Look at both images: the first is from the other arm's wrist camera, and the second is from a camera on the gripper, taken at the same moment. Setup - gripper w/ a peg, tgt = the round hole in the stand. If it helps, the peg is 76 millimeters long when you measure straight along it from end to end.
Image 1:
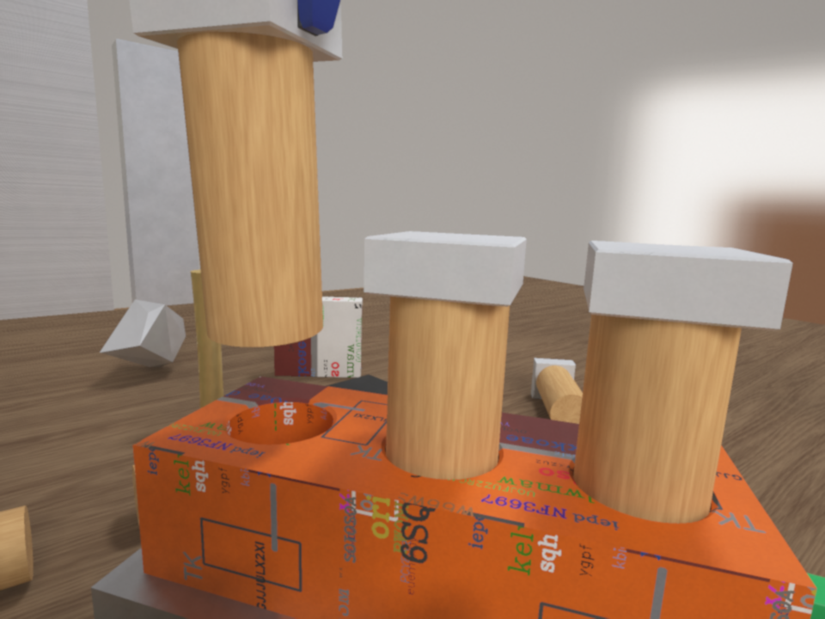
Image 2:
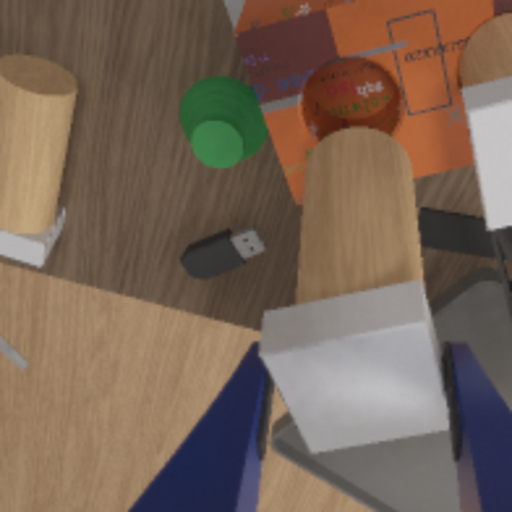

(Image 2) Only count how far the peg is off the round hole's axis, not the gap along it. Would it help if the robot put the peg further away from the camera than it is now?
No
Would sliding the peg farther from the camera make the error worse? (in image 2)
Yes
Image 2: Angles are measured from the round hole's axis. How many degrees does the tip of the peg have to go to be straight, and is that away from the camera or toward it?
4°, away from the camera
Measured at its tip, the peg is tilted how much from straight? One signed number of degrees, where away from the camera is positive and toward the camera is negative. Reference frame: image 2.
-4°
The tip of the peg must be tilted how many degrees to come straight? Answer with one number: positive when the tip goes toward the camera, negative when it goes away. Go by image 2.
-4°
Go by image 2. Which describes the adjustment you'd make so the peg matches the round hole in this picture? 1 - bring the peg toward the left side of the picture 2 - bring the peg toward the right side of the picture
1
